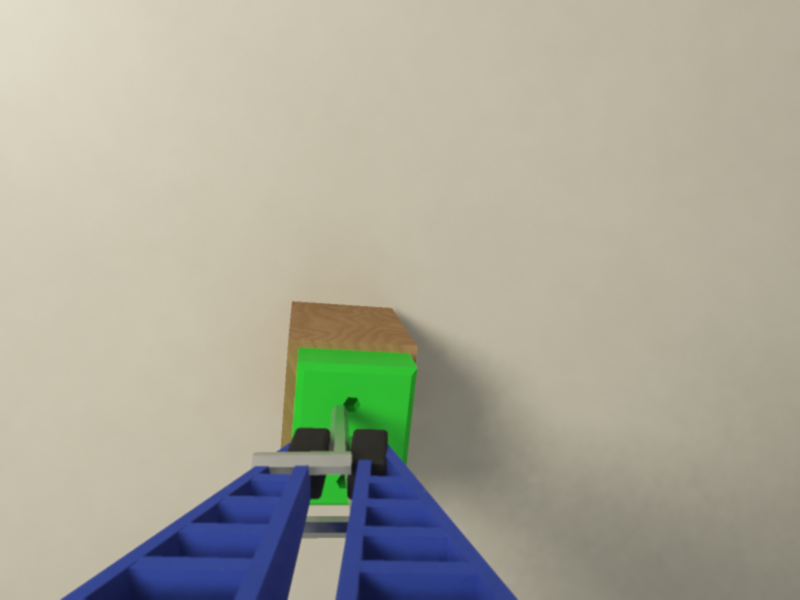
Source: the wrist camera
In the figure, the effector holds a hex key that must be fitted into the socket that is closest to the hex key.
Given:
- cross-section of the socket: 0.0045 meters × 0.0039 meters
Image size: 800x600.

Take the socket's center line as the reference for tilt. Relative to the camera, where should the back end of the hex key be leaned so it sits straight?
Away from the camera

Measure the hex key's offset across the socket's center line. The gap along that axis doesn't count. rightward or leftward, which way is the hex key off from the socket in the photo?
leftward

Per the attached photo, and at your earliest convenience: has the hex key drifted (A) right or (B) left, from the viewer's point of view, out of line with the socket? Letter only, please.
B
